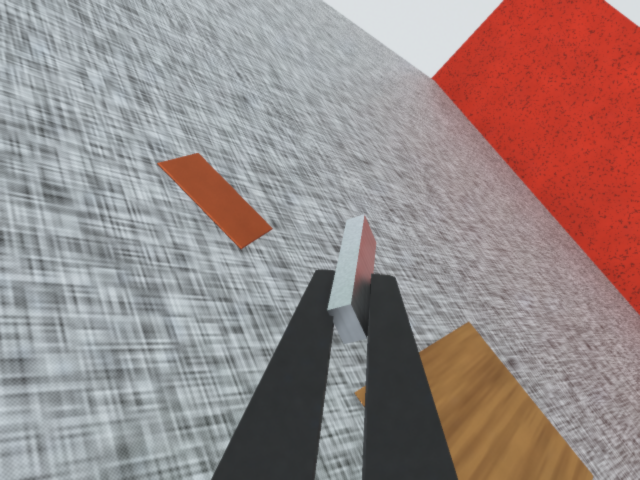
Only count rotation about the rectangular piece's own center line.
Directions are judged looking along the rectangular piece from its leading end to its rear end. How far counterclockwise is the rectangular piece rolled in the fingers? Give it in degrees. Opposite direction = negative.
-25
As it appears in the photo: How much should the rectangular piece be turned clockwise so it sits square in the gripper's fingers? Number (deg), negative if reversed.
25
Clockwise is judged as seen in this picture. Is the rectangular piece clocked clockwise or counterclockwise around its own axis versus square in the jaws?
counterclockwise
